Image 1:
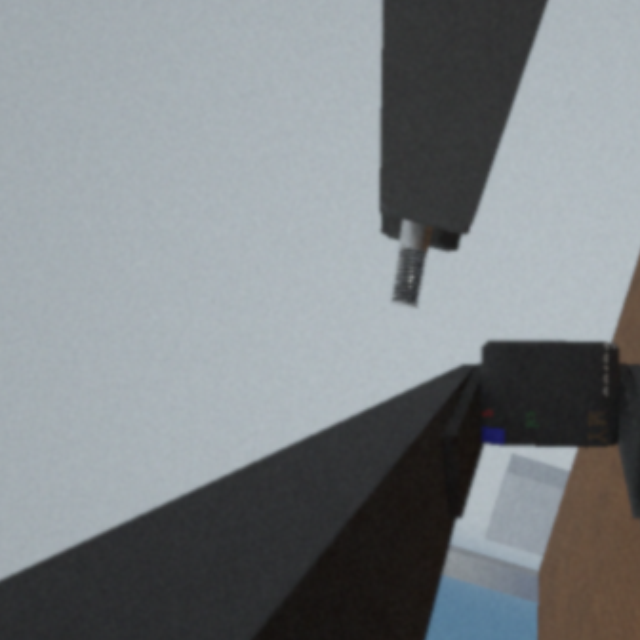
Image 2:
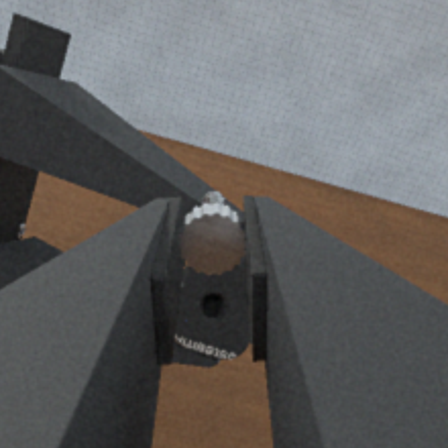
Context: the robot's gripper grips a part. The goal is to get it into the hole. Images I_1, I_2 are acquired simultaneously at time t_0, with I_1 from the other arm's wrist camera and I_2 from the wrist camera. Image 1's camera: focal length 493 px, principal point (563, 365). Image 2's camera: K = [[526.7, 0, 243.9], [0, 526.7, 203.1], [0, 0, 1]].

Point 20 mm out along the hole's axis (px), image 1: (552, 252)
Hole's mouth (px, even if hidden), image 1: (551, 342)

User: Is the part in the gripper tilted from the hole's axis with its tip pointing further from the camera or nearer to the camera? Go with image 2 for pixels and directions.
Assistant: Nearer

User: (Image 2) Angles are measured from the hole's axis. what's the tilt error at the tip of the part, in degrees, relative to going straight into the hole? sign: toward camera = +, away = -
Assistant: +8°

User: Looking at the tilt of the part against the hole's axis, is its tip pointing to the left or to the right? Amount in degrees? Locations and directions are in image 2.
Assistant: 0°
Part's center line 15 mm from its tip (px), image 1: (416, 234)

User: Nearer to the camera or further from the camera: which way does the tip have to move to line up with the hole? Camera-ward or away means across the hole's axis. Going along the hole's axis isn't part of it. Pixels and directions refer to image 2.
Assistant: Further

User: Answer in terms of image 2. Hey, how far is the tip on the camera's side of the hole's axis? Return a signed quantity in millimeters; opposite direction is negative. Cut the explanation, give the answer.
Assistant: 31.5
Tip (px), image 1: (404, 305)
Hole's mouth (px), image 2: (212, 307)
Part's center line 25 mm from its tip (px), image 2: (212, 243)
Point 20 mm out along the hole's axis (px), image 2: (211, 340)
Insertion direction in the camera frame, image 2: [-0.05, -0.21, 0.98]
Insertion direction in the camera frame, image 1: [-0.01, 1.00, 0.00]
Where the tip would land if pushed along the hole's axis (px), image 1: (403, 338)
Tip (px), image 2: (213, 201)
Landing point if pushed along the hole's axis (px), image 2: (214, 196)
